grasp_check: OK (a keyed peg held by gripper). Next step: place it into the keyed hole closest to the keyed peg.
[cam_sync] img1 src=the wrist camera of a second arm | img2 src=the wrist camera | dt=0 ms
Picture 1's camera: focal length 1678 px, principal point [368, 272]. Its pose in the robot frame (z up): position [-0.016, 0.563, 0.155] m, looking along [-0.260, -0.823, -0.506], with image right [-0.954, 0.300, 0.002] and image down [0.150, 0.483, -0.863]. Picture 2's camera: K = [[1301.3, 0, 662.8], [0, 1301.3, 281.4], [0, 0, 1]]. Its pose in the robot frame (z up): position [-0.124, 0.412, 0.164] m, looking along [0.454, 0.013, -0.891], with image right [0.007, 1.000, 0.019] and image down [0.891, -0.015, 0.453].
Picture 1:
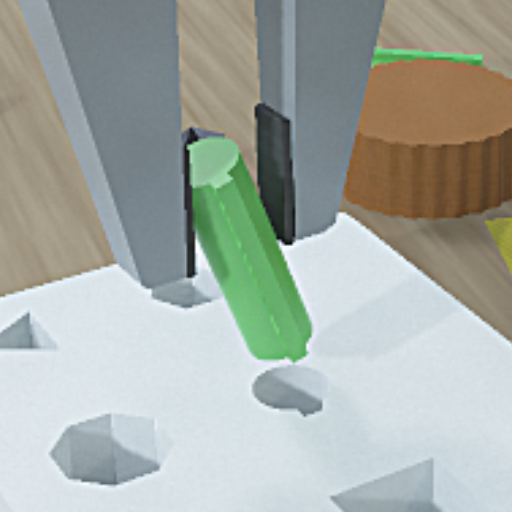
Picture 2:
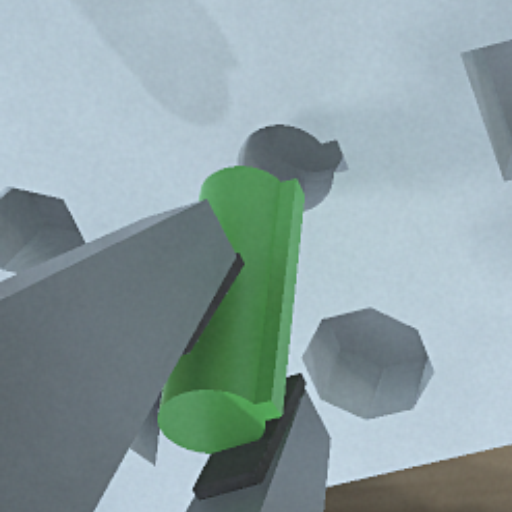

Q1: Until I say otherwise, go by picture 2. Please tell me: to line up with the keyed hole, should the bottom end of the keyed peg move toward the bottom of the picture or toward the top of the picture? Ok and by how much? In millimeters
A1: 0.7 mm up

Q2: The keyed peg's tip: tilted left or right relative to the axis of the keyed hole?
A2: left

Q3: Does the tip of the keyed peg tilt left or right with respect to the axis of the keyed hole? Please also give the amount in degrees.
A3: 6 degrees left

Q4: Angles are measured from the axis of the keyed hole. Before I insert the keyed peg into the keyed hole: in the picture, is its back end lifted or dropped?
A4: Dropped

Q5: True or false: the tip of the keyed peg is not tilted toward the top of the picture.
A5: False

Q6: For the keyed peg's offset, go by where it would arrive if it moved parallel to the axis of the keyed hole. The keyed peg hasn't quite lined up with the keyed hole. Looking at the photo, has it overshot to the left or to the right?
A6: It has overshot to the left.

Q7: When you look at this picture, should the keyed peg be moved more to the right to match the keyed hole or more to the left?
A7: right

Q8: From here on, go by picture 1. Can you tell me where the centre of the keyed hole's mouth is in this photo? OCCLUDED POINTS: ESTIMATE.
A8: [291, 387]

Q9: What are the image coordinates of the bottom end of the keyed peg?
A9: [279, 335]

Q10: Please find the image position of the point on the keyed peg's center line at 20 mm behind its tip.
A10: [234, 232]

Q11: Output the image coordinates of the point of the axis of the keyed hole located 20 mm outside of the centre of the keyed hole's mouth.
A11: [288, 266]

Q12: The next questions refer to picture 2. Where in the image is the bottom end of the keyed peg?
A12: [245, 199]

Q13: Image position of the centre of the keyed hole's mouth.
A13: [285, 169]

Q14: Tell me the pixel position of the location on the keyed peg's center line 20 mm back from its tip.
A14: [226, 327]

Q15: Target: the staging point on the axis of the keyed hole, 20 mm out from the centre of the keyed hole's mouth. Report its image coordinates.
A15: [239, 241]

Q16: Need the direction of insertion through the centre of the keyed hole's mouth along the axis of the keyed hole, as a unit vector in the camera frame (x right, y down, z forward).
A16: [-0.02, -0.45, 0.89]

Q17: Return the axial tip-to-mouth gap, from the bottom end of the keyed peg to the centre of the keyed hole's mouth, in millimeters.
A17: 7.1

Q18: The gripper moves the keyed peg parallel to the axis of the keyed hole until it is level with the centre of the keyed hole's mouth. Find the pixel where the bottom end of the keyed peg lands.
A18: [261, 175]

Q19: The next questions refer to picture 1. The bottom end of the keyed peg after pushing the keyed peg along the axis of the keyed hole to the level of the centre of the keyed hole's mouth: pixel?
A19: [281, 377]
